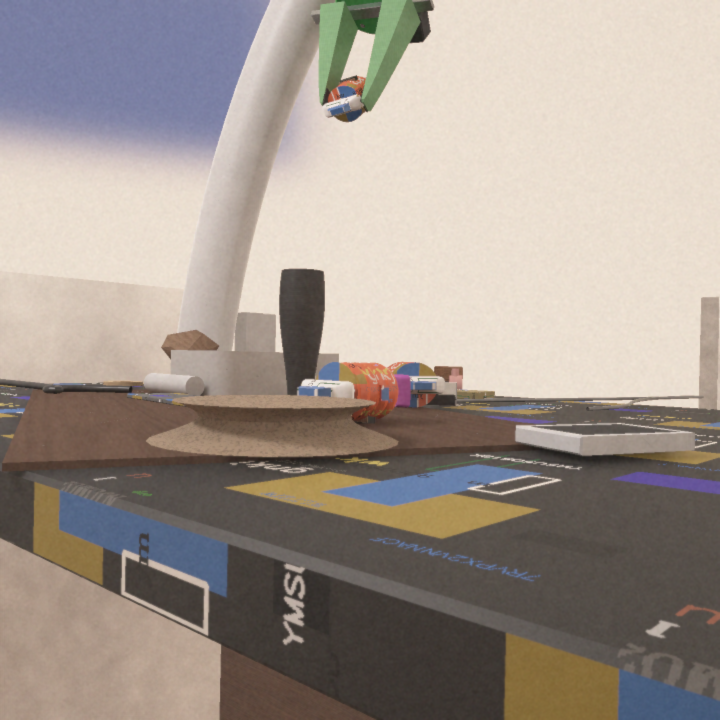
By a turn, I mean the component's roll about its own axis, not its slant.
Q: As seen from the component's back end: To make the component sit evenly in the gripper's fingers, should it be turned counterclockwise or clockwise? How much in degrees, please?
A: counterclockwise, 11°
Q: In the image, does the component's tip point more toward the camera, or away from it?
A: toward
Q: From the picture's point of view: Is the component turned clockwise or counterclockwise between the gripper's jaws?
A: counterclockwise
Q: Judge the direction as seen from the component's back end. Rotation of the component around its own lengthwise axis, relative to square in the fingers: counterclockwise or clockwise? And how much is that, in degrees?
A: clockwise, 11°
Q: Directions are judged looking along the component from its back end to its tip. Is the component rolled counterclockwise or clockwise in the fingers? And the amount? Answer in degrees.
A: clockwise, 11°
